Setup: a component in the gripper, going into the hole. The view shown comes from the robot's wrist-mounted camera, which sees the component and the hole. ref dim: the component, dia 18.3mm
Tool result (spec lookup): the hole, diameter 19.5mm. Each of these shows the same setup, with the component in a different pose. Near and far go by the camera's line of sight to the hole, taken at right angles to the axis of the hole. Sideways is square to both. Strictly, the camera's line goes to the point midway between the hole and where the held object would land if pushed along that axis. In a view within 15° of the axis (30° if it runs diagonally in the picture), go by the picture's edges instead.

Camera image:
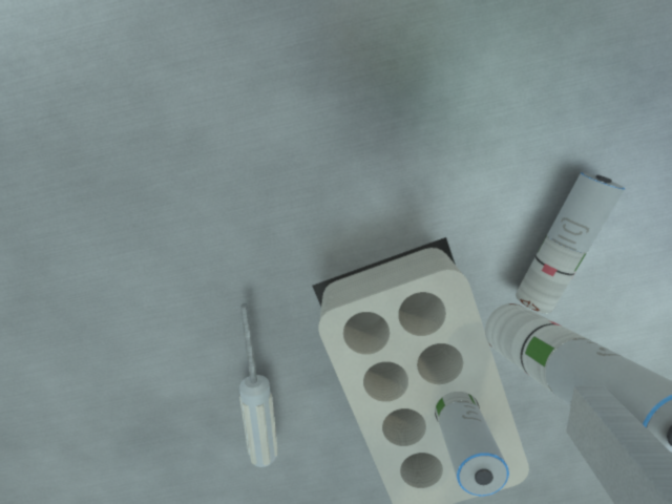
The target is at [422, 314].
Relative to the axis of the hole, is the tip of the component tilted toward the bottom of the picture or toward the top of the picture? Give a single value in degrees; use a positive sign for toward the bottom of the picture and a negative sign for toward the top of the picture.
5.0
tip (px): [508, 327]
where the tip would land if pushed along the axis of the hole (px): [489, 305]

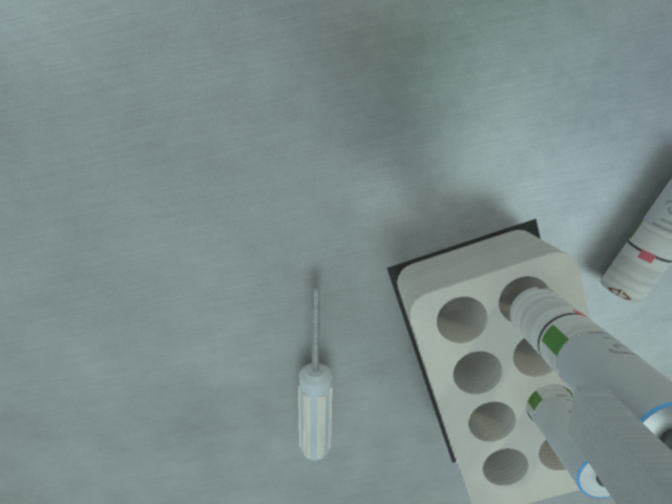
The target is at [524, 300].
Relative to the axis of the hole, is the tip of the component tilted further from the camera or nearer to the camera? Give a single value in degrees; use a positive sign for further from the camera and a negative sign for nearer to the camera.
0.0
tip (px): [535, 310]
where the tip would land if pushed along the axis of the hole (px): [524, 300]

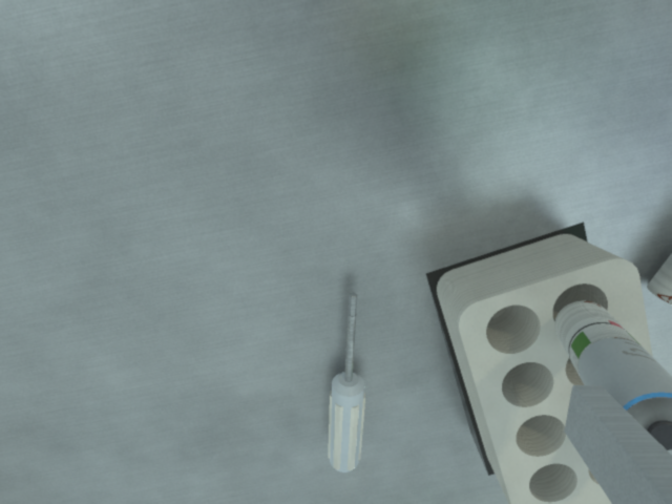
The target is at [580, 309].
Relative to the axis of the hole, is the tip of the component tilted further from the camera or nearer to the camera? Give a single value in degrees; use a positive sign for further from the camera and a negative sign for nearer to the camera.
16.2
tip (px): [583, 325]
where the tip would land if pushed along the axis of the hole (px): [579, 322]

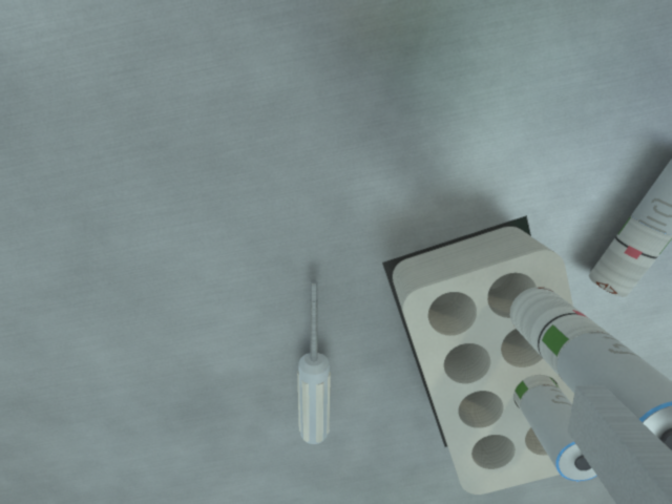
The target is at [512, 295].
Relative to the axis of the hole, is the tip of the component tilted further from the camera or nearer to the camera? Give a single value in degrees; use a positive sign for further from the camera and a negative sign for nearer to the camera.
1.0
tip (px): [535, 310]
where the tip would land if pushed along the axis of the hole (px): [517, 291]

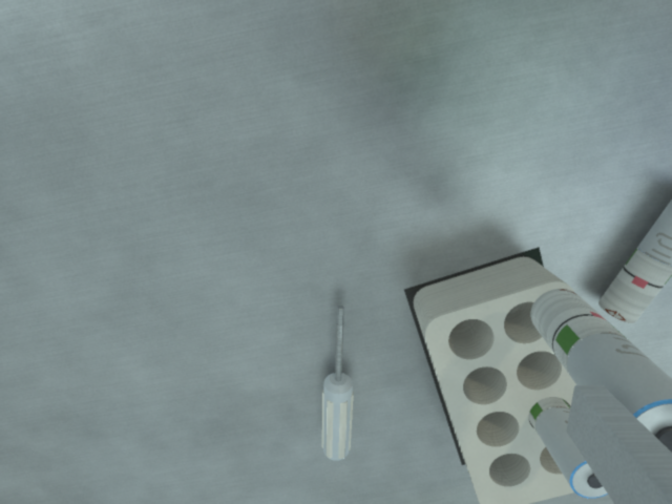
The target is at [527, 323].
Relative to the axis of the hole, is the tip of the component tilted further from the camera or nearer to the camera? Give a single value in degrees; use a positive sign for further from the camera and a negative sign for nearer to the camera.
4.7
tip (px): [557, 312]
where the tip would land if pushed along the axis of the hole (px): [527, 285]
